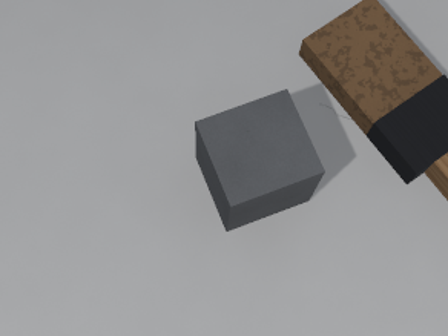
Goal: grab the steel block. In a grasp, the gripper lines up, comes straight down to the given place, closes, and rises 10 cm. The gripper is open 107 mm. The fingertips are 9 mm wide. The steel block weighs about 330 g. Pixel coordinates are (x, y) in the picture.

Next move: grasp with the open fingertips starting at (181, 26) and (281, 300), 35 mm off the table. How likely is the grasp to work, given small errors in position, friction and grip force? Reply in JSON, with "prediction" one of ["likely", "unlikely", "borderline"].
{"prediction": "borderline"}
